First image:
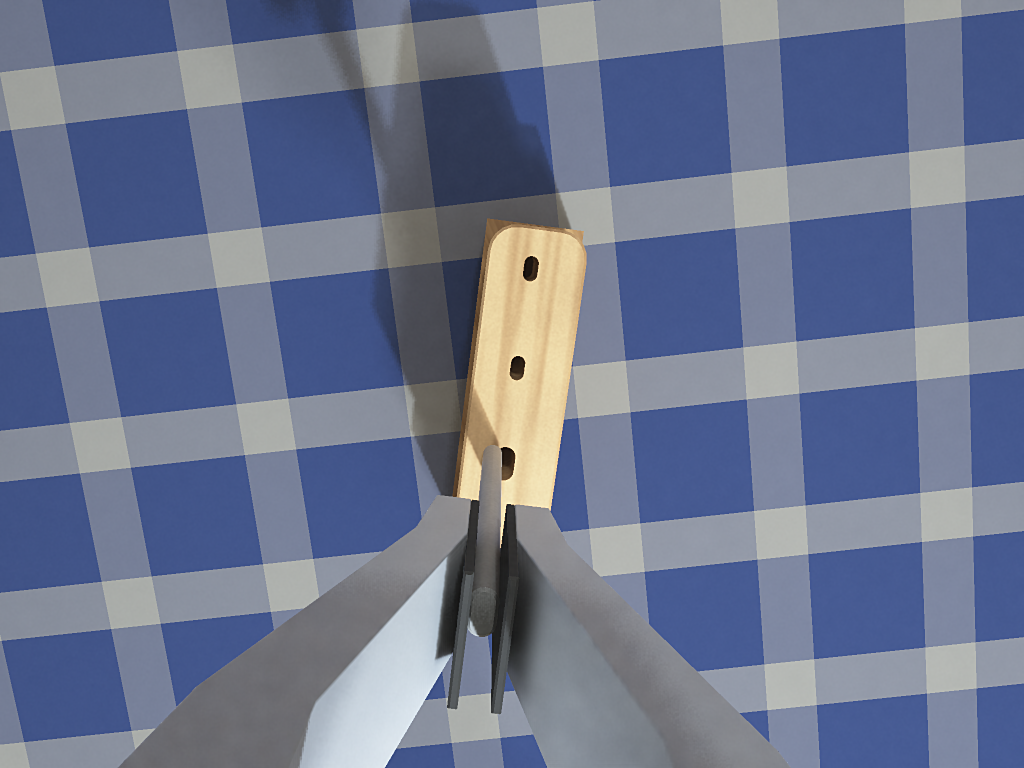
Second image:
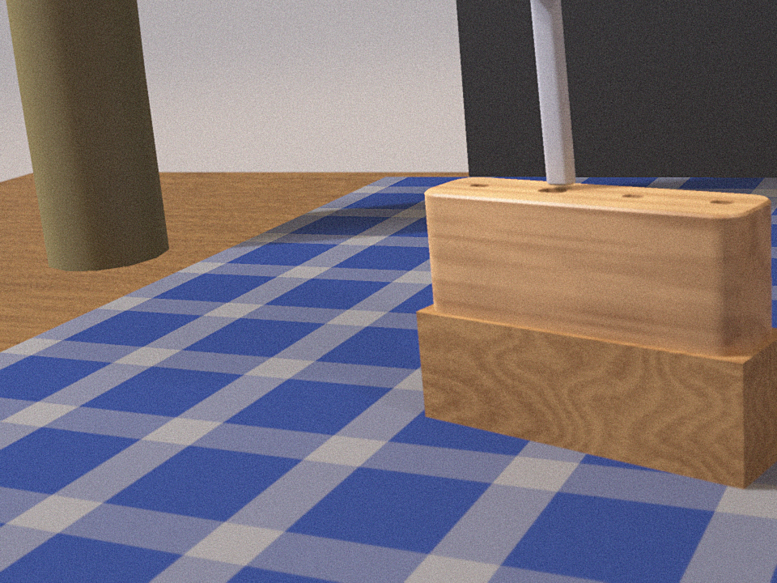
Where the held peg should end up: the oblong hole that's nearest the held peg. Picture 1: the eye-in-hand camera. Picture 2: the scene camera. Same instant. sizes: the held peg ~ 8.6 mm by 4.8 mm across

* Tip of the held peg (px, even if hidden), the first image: [491, 460]
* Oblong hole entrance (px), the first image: [504, 463]
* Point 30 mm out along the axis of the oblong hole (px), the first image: [505, 499]
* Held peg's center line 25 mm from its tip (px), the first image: [489, 493]
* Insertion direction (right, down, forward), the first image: [0.00, -0.15, 0.99]
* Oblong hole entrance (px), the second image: [552, 190]
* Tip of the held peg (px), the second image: [561, 183]
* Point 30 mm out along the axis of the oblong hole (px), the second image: [546, 82]
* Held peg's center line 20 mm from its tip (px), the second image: [555, 112]
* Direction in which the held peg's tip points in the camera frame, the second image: [0.12, 0.96, 0.24]
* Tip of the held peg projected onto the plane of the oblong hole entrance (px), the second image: [561, 188]
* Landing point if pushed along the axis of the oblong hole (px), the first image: [491, 459]
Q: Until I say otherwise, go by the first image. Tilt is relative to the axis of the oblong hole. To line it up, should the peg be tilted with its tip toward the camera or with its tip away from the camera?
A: Tilt it 2° with its tip away from the camera.
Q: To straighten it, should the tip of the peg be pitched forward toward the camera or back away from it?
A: The tip should be pitched back away from the camera.
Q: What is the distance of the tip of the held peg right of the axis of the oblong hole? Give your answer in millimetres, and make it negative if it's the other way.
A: -3
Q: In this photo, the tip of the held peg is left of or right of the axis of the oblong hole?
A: Left
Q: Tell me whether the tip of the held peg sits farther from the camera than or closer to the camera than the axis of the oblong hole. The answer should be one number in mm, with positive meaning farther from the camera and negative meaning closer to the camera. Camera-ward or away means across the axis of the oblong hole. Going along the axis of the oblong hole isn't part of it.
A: -1
